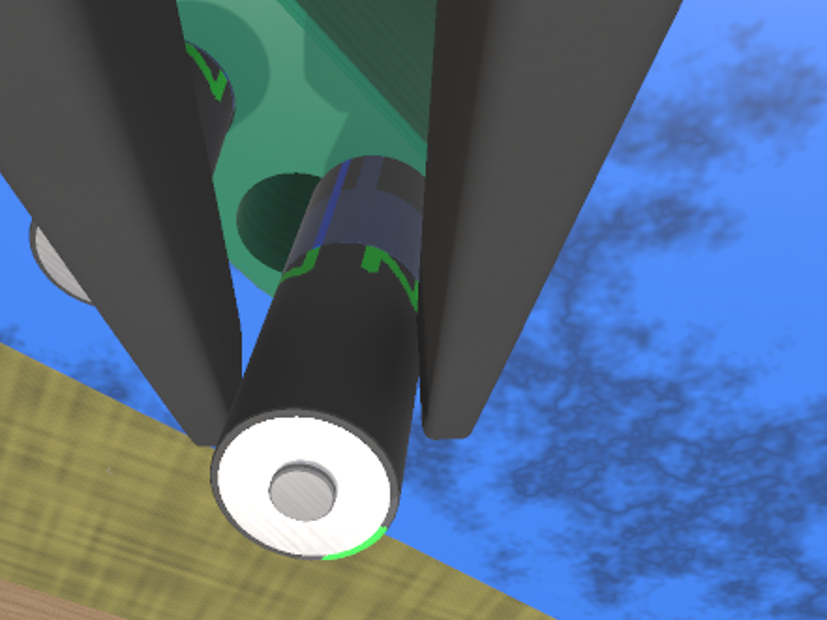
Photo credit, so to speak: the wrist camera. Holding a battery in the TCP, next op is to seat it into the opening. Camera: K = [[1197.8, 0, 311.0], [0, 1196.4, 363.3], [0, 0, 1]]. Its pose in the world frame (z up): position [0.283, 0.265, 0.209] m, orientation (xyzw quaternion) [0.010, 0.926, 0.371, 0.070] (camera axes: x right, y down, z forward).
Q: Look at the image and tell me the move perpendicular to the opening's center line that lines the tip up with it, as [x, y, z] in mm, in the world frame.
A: [13.7, 8.4, 0.0]

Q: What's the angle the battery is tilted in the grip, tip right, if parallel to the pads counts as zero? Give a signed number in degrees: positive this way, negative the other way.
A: 8

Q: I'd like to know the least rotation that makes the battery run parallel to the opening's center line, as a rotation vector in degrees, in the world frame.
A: [-12, -1, 0]

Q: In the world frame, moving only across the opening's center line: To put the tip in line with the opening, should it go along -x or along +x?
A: +x

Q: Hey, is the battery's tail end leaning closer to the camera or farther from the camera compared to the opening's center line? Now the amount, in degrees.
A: 11° closer

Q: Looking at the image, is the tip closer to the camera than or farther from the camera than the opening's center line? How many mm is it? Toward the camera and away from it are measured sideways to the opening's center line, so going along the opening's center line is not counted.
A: 11 mm closer

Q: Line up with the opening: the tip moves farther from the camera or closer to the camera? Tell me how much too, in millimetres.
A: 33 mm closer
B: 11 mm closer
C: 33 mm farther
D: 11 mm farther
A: D

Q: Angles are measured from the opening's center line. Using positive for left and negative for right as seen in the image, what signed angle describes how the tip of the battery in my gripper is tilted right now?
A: -4°

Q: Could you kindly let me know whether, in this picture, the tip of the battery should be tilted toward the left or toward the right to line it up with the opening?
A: The tip should be tilted toward the left.

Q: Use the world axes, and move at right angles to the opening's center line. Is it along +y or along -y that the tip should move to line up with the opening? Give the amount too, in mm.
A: 8 mm +y

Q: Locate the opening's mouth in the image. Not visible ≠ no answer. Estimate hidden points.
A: (300, 226)

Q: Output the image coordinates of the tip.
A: (375, 216)

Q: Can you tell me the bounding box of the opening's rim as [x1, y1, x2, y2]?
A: [236, 172, 364, 276]

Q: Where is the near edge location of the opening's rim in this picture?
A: (307, 174)

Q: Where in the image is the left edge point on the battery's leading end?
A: (310, 203)

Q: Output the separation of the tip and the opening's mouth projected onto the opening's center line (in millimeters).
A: 8

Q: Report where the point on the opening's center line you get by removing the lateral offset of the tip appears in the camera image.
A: (293, 257)

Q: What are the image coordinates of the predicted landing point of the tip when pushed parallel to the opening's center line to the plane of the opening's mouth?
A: (379, 186)
